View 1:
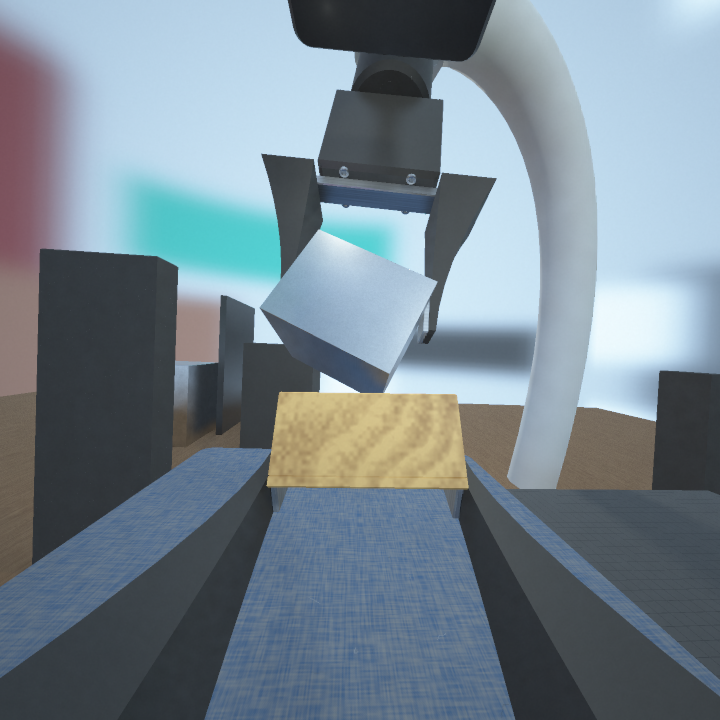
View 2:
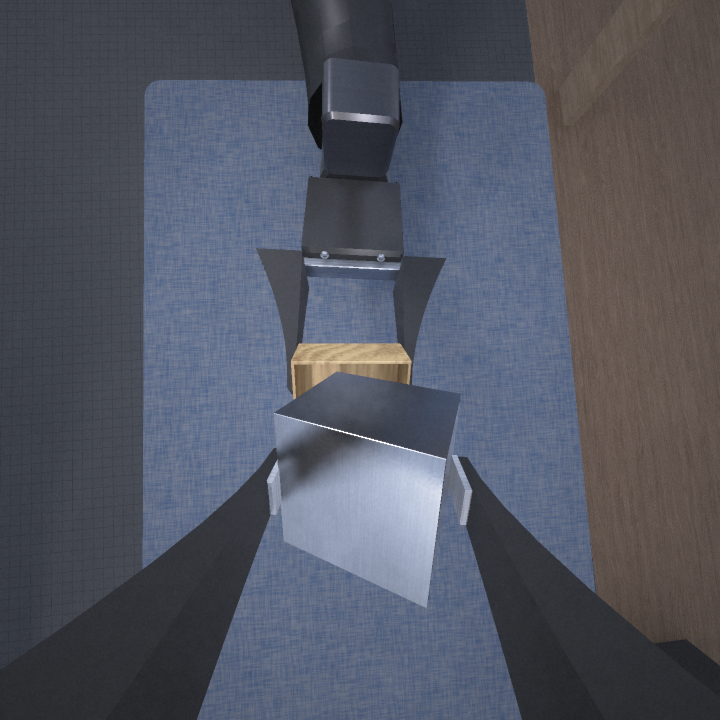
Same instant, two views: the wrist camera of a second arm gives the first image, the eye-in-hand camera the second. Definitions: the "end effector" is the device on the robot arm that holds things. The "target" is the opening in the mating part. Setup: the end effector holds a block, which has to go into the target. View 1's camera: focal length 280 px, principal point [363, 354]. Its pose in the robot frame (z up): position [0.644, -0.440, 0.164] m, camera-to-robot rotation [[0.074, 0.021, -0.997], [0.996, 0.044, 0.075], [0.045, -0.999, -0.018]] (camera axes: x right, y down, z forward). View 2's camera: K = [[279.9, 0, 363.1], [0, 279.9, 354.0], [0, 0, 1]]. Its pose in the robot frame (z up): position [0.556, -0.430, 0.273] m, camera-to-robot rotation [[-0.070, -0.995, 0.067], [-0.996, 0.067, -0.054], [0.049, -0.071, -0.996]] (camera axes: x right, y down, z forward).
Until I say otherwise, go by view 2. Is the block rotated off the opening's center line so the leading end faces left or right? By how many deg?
26° right
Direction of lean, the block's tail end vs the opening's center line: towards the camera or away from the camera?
Towards
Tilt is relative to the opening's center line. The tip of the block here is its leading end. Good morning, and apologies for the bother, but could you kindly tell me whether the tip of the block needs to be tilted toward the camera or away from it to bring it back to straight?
Toward
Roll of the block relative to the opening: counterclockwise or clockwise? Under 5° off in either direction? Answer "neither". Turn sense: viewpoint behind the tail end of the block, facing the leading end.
neither
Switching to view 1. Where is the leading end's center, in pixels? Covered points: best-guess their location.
[329, 363]
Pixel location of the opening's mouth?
[366, 411]
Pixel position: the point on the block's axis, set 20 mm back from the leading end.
[353, 324]
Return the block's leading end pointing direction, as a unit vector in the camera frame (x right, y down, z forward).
[-0.47, 0.83, -0.31]
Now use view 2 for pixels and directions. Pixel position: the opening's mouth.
[351, 413]
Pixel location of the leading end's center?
[390, 437]
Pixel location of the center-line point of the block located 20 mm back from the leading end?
[372, 467]
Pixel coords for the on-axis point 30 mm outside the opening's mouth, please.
[354, 458]
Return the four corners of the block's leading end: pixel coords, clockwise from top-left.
[336, 371], [461, 393], [445, 505], [337, 470]
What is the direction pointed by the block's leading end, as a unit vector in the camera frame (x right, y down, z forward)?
[0.39, -0.26, 0.88]
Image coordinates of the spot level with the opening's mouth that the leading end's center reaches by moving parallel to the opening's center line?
[383, 412]
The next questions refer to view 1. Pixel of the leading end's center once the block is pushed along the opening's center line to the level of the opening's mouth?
[326, 410]
